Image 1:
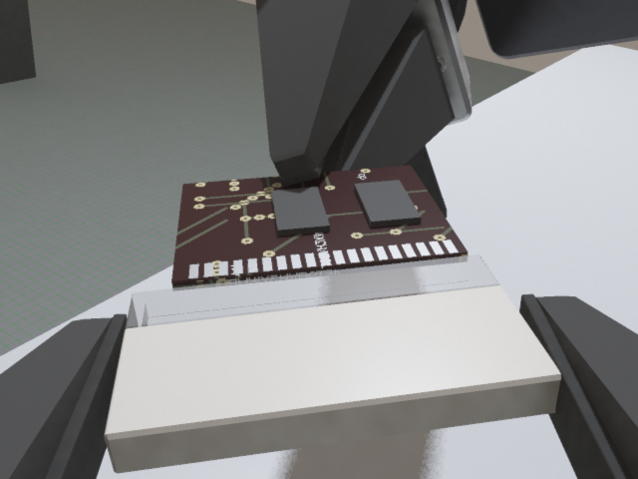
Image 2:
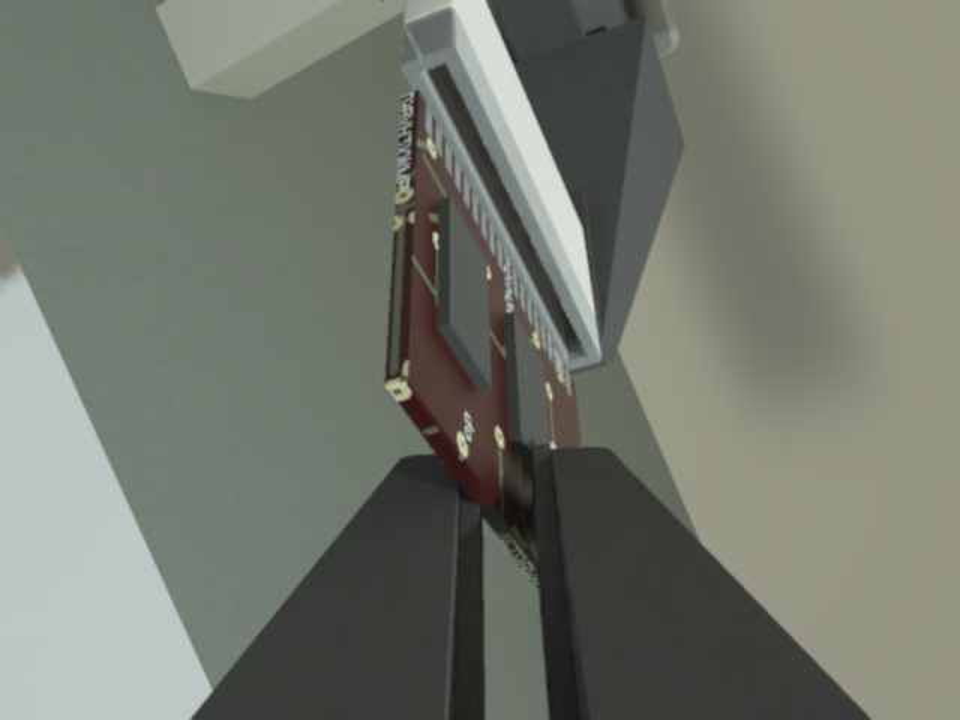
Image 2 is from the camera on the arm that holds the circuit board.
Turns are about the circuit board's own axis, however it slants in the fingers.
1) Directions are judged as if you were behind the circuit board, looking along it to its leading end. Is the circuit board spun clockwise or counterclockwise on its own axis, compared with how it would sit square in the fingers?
counterclockwise

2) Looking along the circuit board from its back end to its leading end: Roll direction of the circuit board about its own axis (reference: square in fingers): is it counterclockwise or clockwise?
counterclockwise

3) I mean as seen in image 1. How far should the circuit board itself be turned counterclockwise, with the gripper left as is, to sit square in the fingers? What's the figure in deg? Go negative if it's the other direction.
20

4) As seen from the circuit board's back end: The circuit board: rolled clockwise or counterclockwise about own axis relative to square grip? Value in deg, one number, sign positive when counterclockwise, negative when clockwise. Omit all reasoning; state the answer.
20
